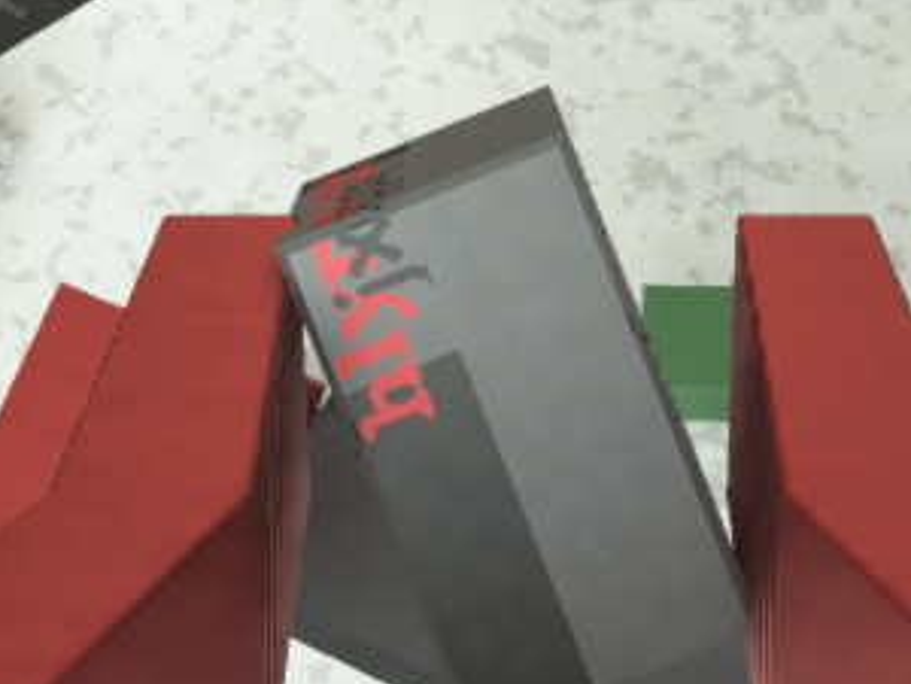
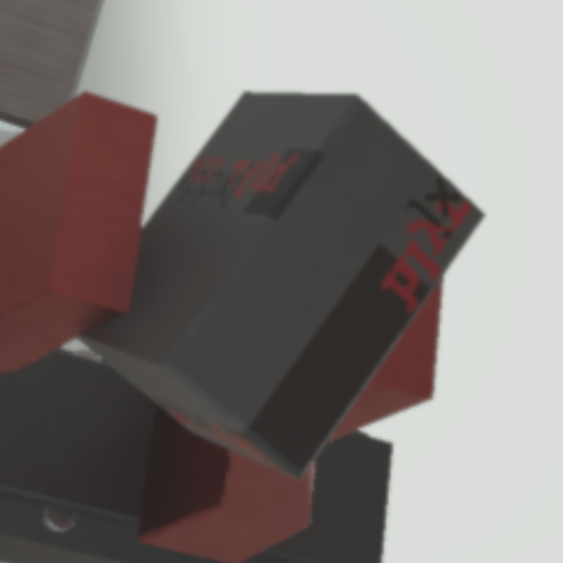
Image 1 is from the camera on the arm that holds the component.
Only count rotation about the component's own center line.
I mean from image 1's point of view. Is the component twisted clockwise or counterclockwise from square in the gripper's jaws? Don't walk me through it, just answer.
Counterclockwise

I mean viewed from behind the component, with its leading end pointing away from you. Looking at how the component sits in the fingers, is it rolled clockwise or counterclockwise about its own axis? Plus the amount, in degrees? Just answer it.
Counterclockwise, 21.8 deg

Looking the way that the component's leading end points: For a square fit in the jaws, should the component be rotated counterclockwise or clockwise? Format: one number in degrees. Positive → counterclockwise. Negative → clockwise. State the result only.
-21.8
